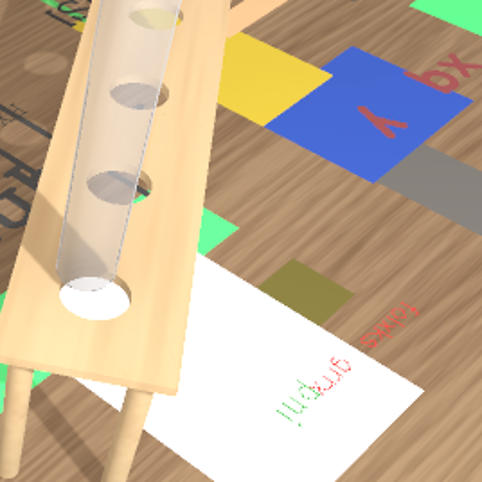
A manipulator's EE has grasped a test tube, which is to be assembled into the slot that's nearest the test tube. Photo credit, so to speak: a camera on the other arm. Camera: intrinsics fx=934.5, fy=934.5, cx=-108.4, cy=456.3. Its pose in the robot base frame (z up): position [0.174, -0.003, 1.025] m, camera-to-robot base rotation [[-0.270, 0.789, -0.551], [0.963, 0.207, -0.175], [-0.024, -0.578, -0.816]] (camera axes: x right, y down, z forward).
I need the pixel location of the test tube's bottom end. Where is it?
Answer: x=85, y=272
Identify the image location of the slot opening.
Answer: x=95, y=294
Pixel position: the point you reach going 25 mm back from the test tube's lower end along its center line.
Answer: x=107, y=162
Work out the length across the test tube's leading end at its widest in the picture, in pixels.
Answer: 54
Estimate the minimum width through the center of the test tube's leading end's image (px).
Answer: 37
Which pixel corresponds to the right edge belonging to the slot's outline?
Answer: x=131, y=300
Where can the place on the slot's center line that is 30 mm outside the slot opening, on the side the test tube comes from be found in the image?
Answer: x=123, y=160
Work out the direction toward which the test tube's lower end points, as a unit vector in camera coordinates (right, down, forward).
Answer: [0.02, 0.58, 0.81]
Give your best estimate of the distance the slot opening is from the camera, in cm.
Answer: 18.2 cm
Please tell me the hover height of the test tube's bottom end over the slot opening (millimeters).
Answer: 1.1
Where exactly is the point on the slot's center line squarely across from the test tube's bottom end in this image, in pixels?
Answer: x=96, y=289
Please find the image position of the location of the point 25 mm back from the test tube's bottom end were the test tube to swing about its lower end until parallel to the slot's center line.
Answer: x=106, y=162
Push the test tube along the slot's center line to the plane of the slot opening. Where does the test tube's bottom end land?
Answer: x=84, y=276
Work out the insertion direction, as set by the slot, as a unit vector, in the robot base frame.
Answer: [0.00, 0.00, -1.00]
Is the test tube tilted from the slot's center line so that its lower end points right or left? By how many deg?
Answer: 0°
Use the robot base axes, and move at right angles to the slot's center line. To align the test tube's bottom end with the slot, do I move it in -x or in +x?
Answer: +x
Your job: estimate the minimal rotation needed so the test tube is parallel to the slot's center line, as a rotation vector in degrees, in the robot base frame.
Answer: [0, 0, 0]
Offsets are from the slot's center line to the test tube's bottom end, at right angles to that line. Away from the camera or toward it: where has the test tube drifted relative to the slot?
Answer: Away from it
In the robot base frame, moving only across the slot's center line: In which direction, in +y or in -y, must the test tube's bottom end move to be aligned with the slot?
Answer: +y
